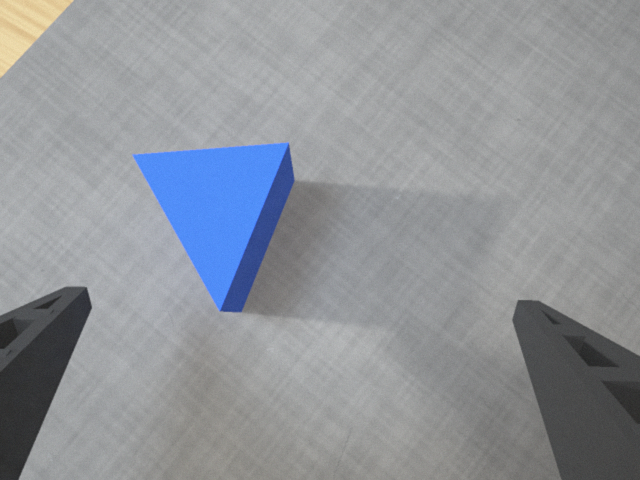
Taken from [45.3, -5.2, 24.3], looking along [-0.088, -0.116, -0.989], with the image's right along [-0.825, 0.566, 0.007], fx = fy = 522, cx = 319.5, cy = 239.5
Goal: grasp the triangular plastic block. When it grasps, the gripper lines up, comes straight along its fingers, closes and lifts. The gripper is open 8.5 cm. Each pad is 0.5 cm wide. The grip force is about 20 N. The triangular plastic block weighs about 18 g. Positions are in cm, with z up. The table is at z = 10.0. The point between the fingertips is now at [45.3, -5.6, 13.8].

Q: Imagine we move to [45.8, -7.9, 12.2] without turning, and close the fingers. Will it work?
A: Yes.

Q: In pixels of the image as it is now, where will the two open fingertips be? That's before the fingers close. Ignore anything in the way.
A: [50, 227] and [411, 238]

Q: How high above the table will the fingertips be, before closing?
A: 2.2 cm
